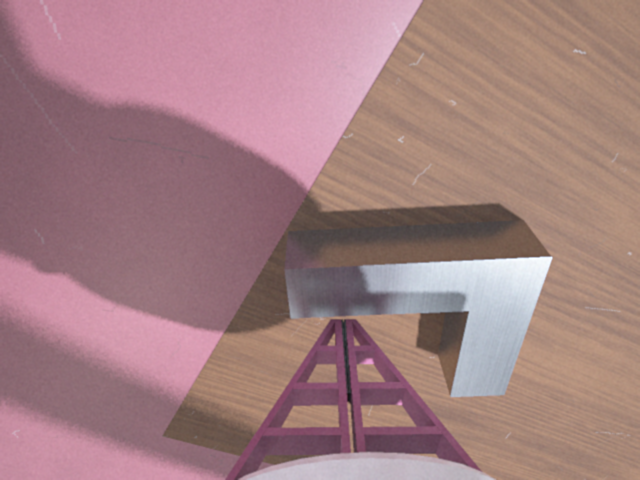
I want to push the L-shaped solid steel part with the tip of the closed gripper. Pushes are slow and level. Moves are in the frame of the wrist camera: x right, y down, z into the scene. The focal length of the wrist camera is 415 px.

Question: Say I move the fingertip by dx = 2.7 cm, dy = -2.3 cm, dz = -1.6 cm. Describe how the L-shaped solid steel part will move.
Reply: It slides, and turns clockwise by about 20° (seen from above).
